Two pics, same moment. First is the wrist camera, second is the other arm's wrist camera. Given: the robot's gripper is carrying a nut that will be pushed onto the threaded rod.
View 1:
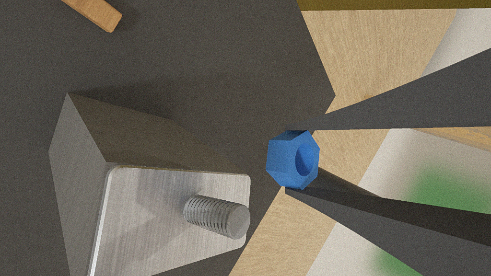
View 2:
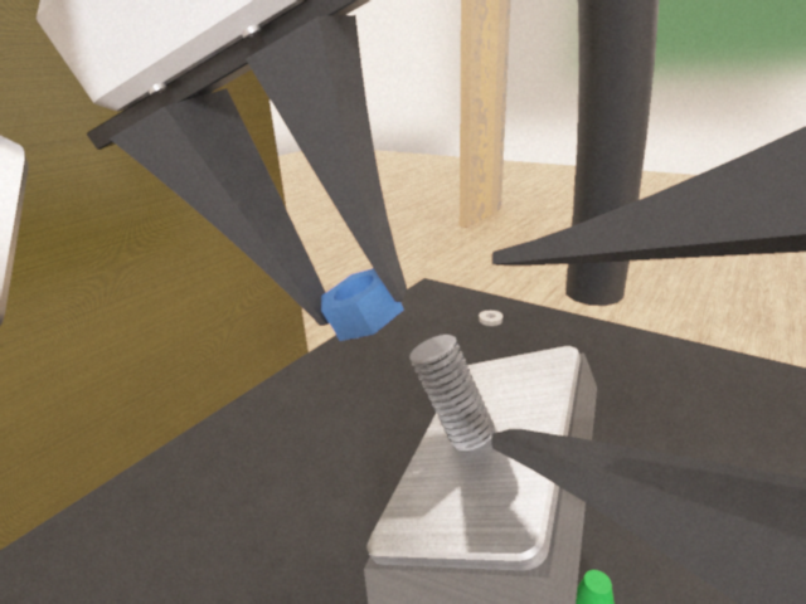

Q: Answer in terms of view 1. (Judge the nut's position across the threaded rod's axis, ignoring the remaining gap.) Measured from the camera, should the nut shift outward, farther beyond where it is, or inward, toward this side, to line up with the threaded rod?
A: Inward
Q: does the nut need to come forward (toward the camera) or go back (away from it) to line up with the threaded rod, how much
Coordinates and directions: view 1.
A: forward, 19 mm
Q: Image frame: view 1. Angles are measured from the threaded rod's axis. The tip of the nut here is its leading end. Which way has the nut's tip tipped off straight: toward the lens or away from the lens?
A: Away from the lens, by 8°.
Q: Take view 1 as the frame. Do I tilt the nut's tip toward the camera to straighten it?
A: Yes.
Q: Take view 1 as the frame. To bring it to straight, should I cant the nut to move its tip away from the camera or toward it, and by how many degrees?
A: Tip toward the camera, 8°
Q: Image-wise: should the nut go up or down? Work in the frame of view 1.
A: Down
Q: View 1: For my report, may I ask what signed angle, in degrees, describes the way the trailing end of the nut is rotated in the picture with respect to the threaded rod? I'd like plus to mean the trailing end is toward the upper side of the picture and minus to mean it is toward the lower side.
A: -4°
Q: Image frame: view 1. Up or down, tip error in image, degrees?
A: Up 4°
